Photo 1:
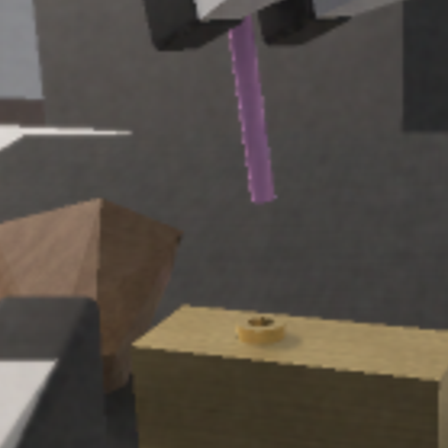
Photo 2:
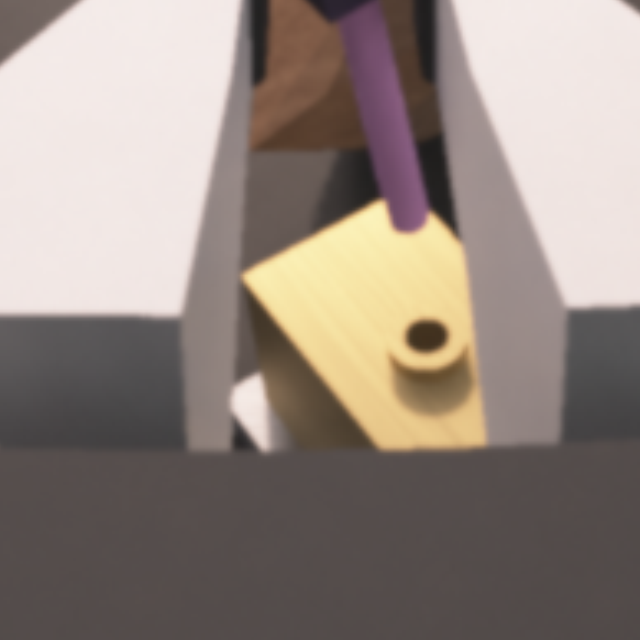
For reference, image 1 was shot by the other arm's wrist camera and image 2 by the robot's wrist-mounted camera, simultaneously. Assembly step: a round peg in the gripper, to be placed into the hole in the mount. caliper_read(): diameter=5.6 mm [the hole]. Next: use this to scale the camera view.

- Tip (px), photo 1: (263, 198)
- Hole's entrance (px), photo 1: (261, 322)
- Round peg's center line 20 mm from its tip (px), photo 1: (249, 96)
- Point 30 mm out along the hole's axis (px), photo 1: (255, 177)
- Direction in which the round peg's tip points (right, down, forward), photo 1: [0.12, 0.89, 0.44]
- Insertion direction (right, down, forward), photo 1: [0.03, 0.92, 0.38]
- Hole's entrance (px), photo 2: (426, 335)
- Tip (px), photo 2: (409, 219)
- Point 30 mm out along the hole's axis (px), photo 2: (416, 172)
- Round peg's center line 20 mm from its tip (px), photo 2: (378, 92)
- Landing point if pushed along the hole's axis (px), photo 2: (419, 361)
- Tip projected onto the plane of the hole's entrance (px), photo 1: (268, 328)
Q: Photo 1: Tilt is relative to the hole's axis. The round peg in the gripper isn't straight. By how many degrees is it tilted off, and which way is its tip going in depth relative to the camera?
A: 4°, tip away from the camera
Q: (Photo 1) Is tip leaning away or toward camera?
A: away
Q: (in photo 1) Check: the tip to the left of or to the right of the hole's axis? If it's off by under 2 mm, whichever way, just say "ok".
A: ok
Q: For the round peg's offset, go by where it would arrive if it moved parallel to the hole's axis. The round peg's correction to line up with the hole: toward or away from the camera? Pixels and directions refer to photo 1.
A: Away
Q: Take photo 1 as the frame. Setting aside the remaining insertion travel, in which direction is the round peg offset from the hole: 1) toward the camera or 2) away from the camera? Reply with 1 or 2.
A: 1
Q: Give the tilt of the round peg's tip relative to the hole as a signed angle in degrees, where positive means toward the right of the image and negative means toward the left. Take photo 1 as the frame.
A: +5°
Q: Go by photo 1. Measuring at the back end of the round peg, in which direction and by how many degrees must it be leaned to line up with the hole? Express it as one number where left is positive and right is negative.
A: -5°
